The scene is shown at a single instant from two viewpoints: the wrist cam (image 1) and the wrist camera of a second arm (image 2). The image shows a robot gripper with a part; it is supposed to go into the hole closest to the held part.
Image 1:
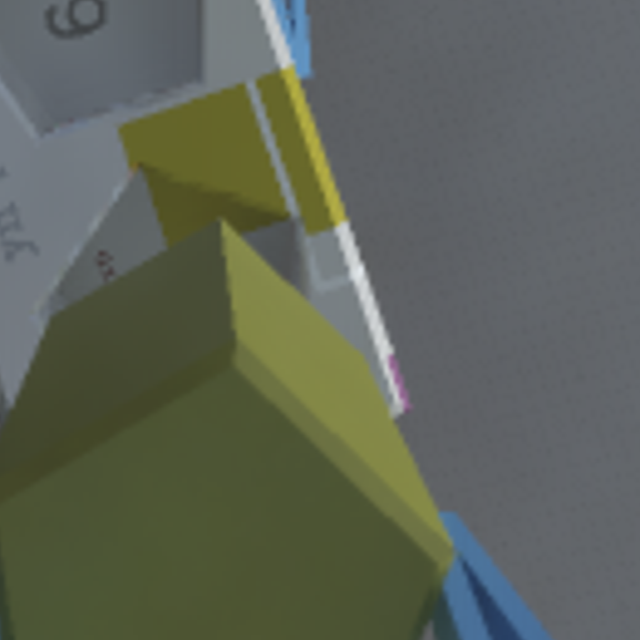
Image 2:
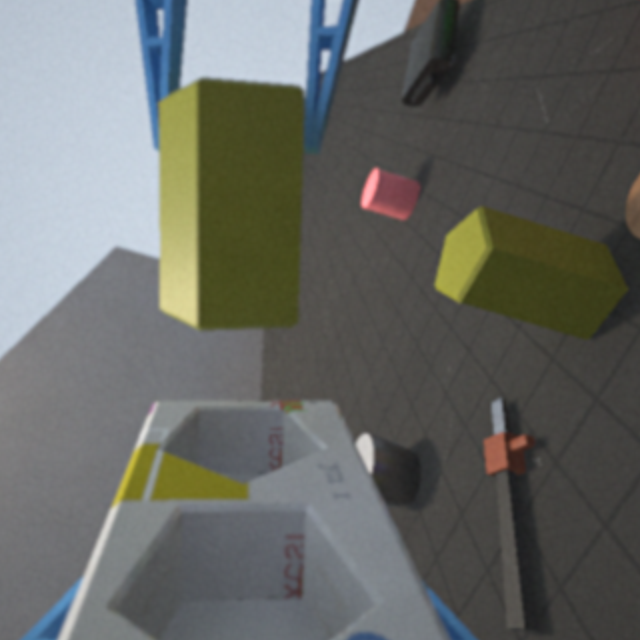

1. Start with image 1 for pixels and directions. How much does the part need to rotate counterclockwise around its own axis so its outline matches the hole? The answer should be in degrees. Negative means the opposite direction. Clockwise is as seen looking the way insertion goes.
26

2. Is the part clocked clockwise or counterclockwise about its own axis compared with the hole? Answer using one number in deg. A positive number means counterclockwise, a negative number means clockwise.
-26

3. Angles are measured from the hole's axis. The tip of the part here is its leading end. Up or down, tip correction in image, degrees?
Down 2°

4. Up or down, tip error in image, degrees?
Up 2°

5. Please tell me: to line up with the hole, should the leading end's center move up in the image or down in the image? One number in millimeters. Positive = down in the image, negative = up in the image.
-1.3

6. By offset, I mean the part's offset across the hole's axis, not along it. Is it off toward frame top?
No

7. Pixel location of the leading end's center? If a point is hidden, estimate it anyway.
[200, 386]

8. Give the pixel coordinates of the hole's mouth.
[182, 313]

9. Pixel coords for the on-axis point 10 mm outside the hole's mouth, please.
[181, 333]

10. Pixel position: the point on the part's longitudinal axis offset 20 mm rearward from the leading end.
[202, 461]

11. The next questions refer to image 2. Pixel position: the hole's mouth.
[242, 434]

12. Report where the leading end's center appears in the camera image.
[235, 316]

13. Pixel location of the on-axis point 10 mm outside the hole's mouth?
[243, 391]

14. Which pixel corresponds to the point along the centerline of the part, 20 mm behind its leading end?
[237, 223]

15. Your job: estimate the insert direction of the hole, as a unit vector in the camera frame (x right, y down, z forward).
[-0.02, 0.99, 0.17]

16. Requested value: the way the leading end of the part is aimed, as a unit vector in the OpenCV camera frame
[-0.02, 0.99, 0.13]

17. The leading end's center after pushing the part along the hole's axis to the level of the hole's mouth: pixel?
[234, 430]

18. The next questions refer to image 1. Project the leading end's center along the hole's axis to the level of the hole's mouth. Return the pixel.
[201, 325]
